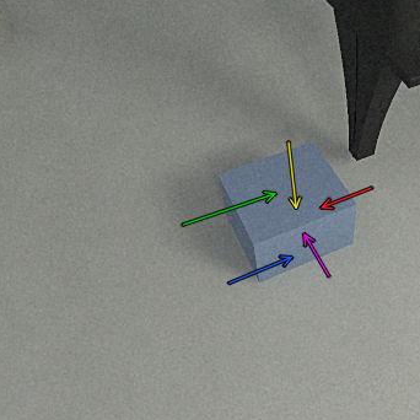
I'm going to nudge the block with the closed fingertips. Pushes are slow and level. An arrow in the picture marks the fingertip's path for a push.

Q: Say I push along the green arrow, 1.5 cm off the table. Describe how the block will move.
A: It slides, and turns clockwise by about 25° (seen from above).
